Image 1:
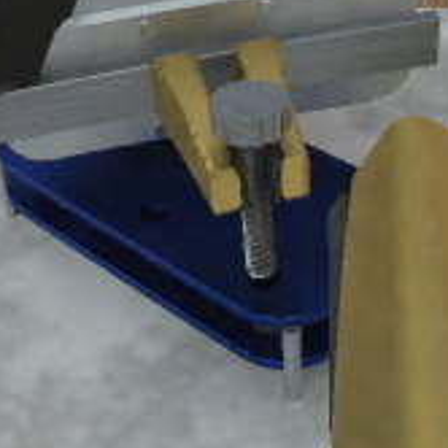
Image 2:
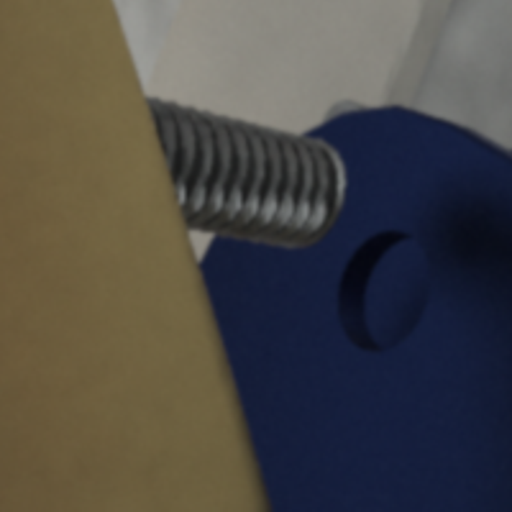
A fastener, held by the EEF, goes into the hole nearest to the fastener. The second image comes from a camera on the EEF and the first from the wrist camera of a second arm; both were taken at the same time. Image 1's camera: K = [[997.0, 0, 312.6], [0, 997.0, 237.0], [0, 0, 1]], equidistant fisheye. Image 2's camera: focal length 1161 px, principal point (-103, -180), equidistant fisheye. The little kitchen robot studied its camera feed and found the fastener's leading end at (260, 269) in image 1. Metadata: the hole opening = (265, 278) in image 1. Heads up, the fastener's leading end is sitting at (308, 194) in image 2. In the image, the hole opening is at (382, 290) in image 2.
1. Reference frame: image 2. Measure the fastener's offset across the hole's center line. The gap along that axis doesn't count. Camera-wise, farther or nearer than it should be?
Farther
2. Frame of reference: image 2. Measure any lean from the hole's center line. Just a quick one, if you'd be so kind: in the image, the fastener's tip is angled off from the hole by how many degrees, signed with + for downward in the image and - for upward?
-2°
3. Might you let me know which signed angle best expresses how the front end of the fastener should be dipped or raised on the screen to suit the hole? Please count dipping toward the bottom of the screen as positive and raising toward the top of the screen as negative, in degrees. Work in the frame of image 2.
+2°
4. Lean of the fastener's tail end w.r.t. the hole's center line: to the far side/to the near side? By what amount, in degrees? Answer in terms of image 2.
near side, 1°
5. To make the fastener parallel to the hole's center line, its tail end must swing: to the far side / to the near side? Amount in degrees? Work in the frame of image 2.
far side, 1°
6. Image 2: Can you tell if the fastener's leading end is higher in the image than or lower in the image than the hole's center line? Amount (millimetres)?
higher, 5.6 mm
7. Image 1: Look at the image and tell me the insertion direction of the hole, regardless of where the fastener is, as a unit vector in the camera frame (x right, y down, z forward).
[0.01, 0.75, 0.67]
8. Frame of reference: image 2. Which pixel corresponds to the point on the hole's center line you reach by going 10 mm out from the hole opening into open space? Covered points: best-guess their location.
(287, 272)
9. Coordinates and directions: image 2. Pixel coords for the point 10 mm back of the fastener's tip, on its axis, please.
(203, 172)
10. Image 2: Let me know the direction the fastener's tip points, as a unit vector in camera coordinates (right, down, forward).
[0.88, 0.33, 0.33]
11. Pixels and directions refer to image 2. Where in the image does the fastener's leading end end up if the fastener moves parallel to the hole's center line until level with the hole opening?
(388, 215)
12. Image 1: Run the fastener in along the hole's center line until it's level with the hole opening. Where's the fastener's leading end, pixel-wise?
(262, 292)
